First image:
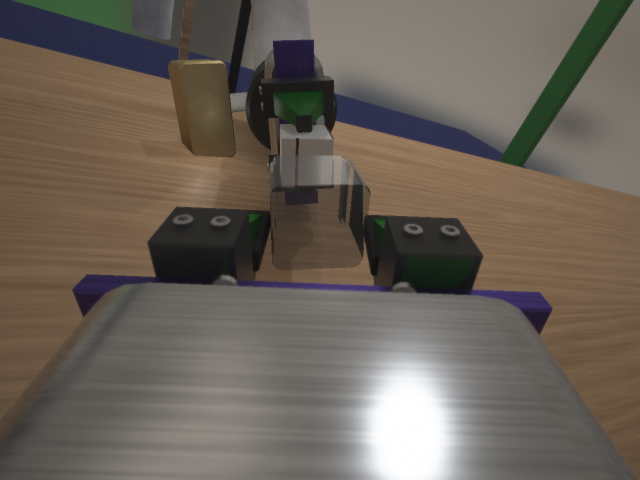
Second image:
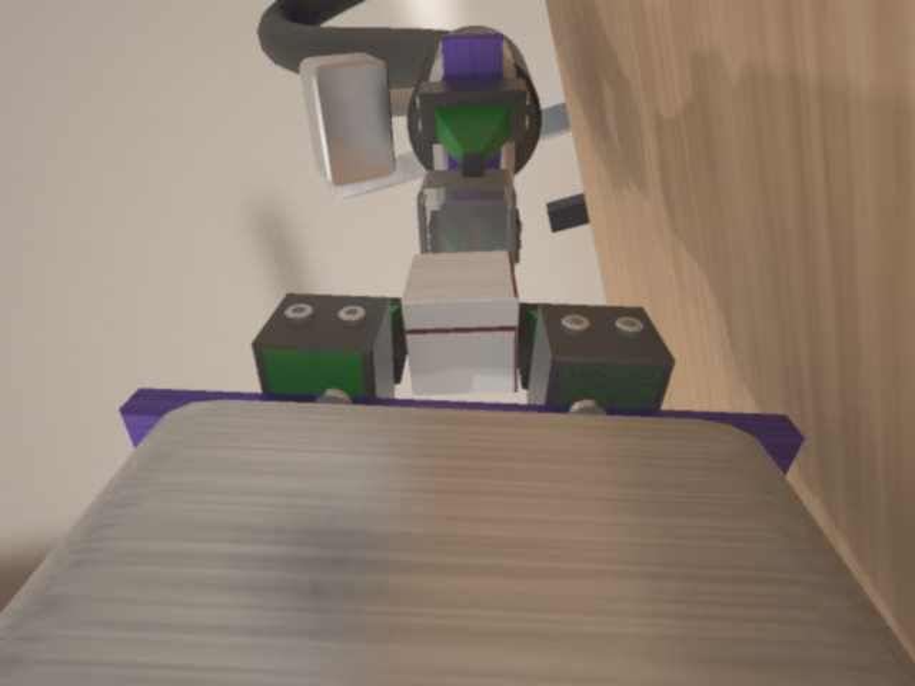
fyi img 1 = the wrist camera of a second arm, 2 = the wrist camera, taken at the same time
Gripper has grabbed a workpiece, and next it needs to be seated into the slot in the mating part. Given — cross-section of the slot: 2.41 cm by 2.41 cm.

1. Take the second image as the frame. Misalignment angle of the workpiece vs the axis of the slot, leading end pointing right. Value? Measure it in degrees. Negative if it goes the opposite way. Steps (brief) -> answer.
Leading end at [464, 295]
20 mm back along its center line: [462, 336]
If it were straight, that would be at [462, 336]
The difference has a component of 0.0 px left
At about 4.66 px/mm, that's 0.0 / 4.66 = 0.0 mm
Its tail end leans asin(0.0 / 20) = 0° that way
Answer: 0
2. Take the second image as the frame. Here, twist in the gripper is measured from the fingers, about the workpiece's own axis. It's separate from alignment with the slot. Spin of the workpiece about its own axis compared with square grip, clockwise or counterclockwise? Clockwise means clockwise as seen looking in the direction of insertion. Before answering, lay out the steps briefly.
Across its leading end, its midline runs from [418, 297] to [510, 293]
Square in the fingers, that would run from [418, 293] to [510, 297]
So it's rolled about 5° counterclockwise
Answer: counterclockwise
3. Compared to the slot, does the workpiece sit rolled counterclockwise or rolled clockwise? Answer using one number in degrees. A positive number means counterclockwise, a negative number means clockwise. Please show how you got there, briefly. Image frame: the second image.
Across its leading end, its midline runs from [418, 297] to [510, 293]
Matched to the slot, that would run from [418, 296] to [510, 294]
So it's rolled about 1° counterclockwise
Answer: 1
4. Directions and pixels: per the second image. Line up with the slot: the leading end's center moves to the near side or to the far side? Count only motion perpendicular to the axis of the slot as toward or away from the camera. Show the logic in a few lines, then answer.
The second image: leading end at [464, 295], slot at [466, 246]
The first image: leading end at [307, 164], slot at [309, 189]
Let g be the gap along the axis, d the offset away from the second image's camera, and s the offset to the right in the second image
s ≈ -0.1 mm
In the second image it looks 12.0 mm out along the axis: 0.35 g + 0.94 d = 12.0
In the first image it looks 11.3 mm out along the axis: 0.41 g - 0.18 d - 0.9 s = 11.3
Solving: g = 28.3 mm, d = 2.2 mm
Answer: near side
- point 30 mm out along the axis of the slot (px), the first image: [302, 163]
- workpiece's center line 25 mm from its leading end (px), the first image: [302, 147]
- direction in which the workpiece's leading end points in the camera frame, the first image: [0.13, 0.52, -0.85]
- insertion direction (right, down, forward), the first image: [0.13, 0.52, -0.85]
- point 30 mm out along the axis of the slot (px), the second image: [465, 290]
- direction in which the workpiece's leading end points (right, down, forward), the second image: [0.03, -0.52, 0.85]
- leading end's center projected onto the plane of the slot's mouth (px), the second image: [466, 252]
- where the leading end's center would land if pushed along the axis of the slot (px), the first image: [314, 189]
